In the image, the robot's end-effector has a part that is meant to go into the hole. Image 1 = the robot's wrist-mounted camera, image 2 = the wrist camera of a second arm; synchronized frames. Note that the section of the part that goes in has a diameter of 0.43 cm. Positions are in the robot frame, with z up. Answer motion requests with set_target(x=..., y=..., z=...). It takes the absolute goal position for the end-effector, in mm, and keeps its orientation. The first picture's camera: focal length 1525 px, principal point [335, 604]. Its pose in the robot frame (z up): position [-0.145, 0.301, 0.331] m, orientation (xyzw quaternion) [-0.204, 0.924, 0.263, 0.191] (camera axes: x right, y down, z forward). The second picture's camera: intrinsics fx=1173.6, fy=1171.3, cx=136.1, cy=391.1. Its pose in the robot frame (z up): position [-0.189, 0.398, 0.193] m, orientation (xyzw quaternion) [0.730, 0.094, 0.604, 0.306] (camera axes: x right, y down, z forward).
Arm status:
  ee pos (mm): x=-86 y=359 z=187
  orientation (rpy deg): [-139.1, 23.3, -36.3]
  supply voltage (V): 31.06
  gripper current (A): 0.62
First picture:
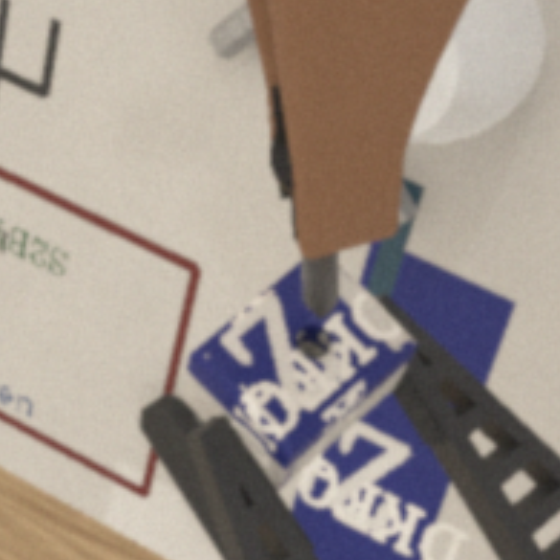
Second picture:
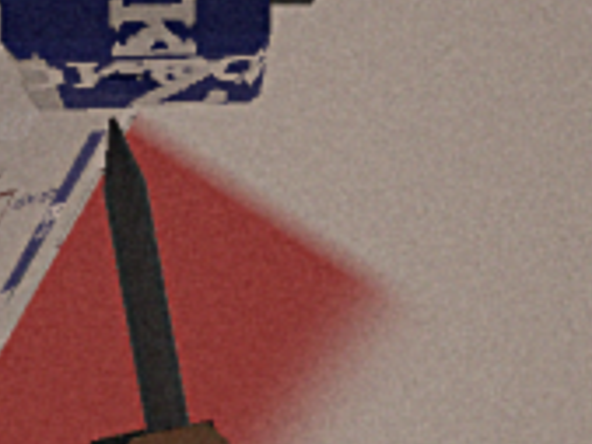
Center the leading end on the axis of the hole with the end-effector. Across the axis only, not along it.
set_target(x=-87, y=360, z=188)
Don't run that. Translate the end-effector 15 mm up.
set_target(x=-86, y=359, z=202)
